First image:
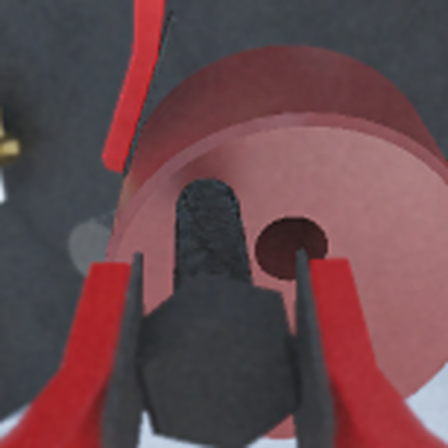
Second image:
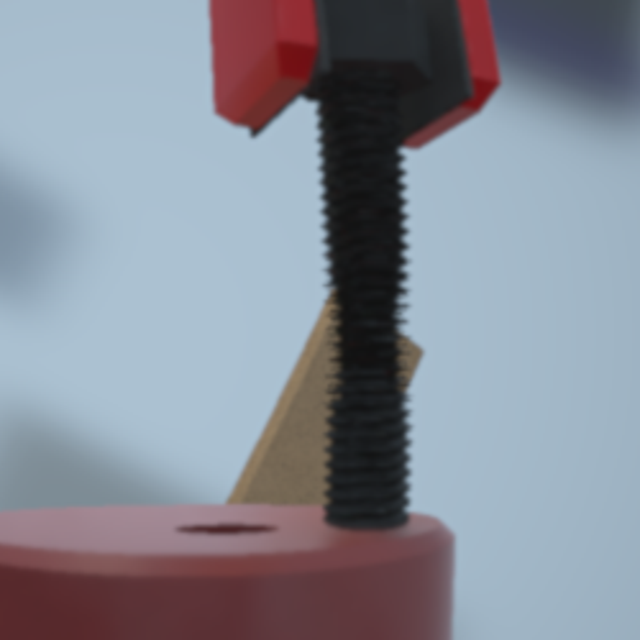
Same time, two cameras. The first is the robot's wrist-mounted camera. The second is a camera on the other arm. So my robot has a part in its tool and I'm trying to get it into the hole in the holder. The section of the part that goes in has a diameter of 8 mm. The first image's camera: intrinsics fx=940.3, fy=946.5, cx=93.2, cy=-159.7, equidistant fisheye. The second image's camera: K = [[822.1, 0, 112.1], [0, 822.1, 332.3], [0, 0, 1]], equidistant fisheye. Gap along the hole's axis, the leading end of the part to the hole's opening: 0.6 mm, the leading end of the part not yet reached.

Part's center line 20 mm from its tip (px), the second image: (367, 290)
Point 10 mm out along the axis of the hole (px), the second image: (226, 418)
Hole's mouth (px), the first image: (291, 249)
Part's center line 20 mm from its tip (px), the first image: (212, 266)
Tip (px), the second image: (366, 522)
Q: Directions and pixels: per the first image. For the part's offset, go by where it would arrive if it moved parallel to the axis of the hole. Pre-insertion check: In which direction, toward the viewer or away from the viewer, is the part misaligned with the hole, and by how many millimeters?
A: Toward the viewer, 7 mm
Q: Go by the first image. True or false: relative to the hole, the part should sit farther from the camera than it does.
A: True
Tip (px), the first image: (207, 206)
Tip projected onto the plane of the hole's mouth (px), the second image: (366, 528)
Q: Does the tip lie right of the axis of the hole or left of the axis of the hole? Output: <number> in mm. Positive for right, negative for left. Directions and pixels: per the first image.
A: -10
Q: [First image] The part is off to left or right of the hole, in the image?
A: Left
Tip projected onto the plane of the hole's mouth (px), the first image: (207, 204)
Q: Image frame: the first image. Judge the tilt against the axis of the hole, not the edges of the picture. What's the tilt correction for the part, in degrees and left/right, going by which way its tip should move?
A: 3° right
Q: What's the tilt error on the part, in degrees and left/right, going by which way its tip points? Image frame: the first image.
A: 3° left
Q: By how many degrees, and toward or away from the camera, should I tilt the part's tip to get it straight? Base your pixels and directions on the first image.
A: 7 degrees, toward the camera.
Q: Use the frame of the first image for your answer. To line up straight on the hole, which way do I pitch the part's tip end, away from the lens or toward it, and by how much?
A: Toward the lens, 7°
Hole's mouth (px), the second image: (226, 529)
